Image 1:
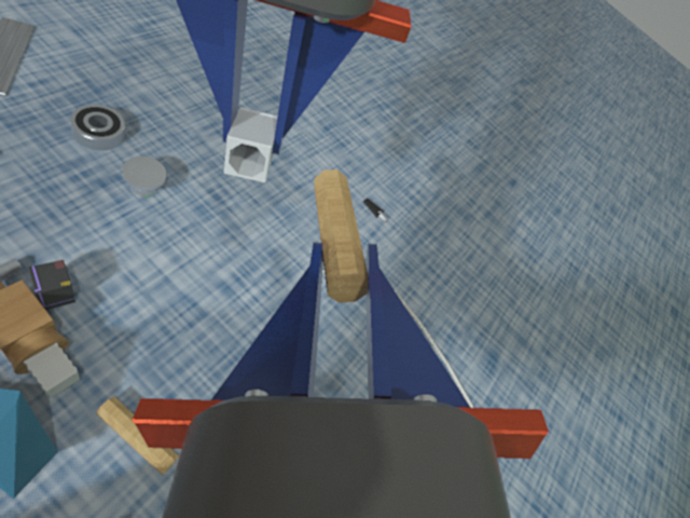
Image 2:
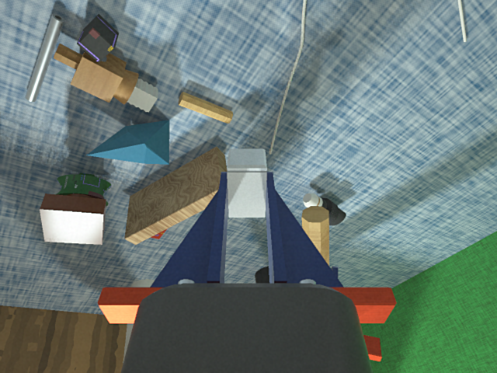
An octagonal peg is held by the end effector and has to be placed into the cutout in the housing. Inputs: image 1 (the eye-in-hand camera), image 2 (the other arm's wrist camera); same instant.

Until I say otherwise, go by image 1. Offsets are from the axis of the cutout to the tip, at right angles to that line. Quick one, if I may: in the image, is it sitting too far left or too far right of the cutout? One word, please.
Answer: right
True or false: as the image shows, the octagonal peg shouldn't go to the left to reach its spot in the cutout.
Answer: False
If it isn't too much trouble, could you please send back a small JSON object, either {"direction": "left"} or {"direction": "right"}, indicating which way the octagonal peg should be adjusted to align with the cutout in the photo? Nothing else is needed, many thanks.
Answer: {"direction": "left"}
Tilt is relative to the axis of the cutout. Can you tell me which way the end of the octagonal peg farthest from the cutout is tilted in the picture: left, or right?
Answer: Right
